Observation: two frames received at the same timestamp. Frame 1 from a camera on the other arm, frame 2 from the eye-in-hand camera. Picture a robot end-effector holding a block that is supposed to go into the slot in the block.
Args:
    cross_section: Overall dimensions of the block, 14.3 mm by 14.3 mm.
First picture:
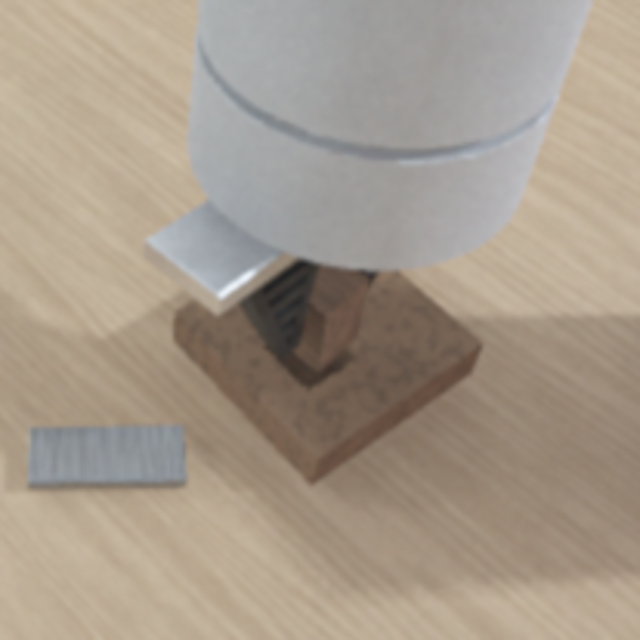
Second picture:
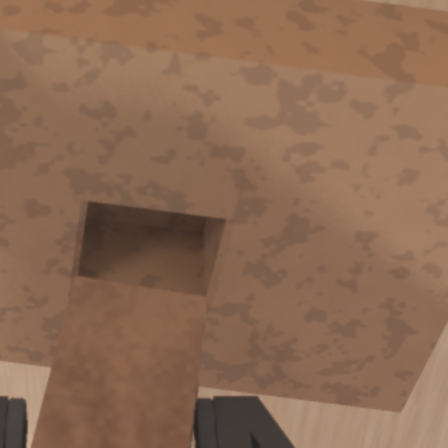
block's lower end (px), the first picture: (316, 337)
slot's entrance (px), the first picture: (311, 352)
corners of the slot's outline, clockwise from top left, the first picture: (267, 347), (313, 317), (356, 357), (309, 389)
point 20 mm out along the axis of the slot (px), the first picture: (320, 304)
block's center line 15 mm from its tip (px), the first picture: (320, 305)
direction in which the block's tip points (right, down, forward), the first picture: [0.09, 0.54, 0.84]
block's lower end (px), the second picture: (139, 324)
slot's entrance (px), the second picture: (148, 260)
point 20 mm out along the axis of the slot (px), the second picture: (140, 421)
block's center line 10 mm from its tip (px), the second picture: (124, 409)
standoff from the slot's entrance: 8.1 mm
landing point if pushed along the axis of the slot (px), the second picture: (143, 264)
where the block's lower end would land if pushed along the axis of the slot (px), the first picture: (312, 356)
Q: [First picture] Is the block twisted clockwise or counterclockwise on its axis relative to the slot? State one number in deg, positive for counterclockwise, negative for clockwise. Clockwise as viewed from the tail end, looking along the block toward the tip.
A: 6
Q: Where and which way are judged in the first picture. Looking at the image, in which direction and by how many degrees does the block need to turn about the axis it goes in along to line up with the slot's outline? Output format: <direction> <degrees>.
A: clockwise 6
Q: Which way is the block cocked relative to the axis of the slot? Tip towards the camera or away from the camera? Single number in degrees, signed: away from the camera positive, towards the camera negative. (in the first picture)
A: 7
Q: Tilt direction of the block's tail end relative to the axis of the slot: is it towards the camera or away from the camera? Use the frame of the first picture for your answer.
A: towards
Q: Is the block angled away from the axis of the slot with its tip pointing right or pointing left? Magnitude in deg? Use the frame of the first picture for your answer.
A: 2° right
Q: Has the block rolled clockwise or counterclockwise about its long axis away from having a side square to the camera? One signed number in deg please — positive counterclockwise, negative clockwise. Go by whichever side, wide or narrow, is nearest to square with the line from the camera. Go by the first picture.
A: -36
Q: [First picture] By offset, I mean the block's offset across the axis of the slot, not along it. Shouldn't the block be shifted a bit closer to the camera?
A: No
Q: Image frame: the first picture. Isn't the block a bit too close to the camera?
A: Yes
